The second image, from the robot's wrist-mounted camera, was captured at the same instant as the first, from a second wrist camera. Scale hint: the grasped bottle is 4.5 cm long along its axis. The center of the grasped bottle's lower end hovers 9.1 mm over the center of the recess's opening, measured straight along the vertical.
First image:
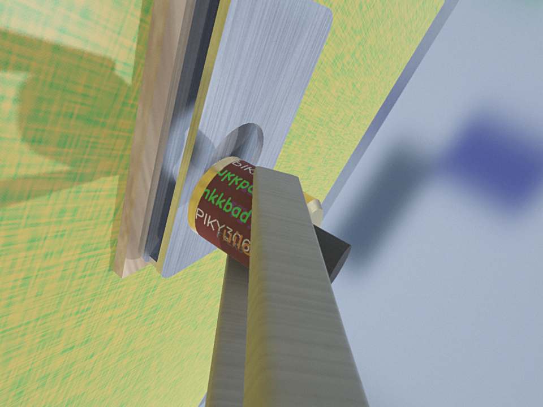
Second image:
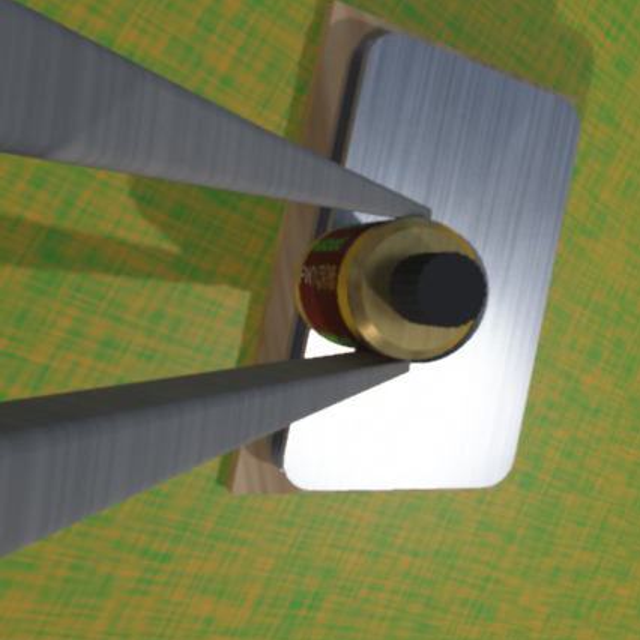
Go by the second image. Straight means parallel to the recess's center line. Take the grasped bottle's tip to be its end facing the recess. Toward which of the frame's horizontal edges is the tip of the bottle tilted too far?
Toward the bottom edge
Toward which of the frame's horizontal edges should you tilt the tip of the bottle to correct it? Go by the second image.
Toward the top edge
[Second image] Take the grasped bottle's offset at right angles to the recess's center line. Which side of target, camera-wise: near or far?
Near.
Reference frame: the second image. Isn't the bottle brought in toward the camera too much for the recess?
Yes
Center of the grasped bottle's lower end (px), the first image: [214, 193]
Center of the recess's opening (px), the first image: [234, 165]
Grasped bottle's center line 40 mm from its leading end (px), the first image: [322, 257]
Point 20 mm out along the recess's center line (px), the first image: [275, 193]
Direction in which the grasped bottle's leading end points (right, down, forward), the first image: [-0.81, -0.46, 0.37]
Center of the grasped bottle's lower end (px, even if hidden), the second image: [356, 286]
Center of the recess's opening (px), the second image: [426, 295]
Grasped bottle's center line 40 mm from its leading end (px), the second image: [439, 289]
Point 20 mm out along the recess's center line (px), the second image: [464, 306]
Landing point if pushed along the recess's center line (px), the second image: [341, 281]
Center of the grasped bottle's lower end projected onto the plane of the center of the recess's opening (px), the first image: [194, 178]
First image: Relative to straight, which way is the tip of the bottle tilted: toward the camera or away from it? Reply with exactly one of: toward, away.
away
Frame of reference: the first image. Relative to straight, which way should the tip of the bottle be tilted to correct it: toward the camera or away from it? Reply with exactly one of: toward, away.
toward
